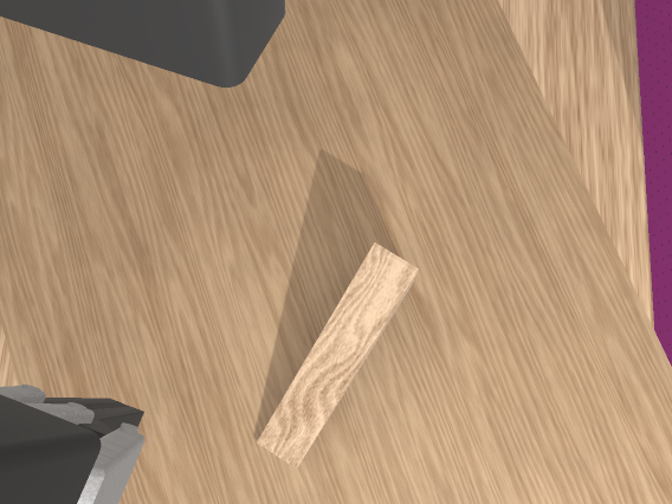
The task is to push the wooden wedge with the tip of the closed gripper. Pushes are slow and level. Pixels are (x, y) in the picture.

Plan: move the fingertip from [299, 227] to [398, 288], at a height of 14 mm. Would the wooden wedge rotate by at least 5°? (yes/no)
yes
